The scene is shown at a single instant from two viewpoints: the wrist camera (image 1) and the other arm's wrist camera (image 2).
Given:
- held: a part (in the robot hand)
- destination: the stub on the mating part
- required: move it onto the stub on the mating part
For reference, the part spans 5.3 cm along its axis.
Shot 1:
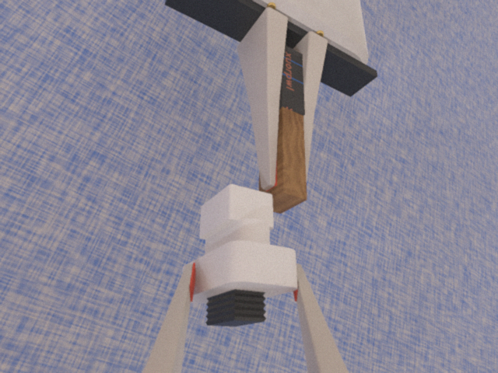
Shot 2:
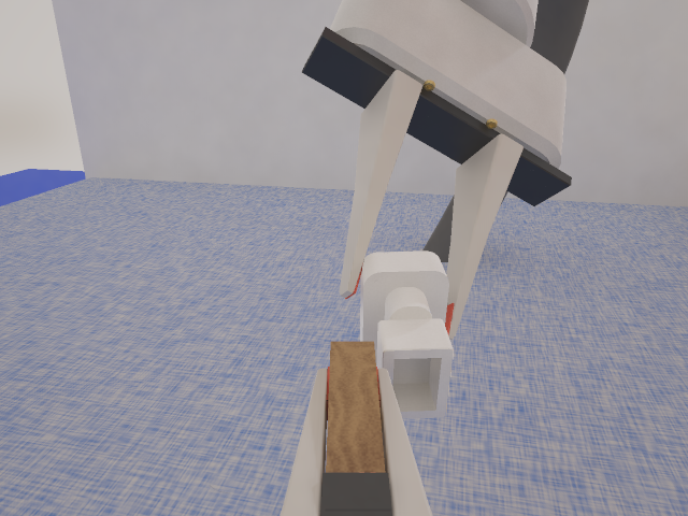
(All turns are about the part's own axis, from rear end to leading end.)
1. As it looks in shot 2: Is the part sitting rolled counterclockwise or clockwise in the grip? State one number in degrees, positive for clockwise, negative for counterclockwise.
-30

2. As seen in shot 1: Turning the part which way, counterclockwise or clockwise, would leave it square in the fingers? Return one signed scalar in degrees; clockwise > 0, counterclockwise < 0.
-30

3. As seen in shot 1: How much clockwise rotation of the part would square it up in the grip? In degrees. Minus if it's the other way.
-30
